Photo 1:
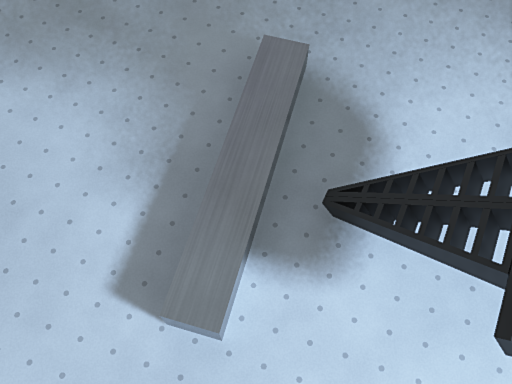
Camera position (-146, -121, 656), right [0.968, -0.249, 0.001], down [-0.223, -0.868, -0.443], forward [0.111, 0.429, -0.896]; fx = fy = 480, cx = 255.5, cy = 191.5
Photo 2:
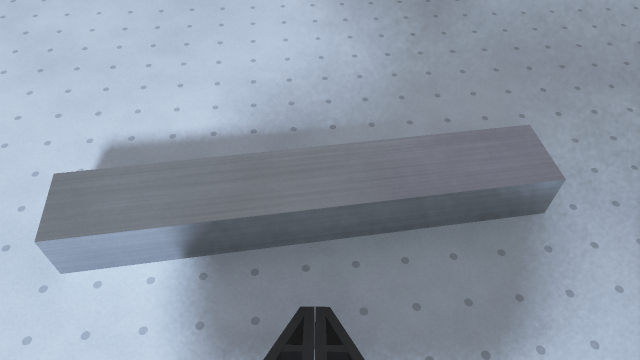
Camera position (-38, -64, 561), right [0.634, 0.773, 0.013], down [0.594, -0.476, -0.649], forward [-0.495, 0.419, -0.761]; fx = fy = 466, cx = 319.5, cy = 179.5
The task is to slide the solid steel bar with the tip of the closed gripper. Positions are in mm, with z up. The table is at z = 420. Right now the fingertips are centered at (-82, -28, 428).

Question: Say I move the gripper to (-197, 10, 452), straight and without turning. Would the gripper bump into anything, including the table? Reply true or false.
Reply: true
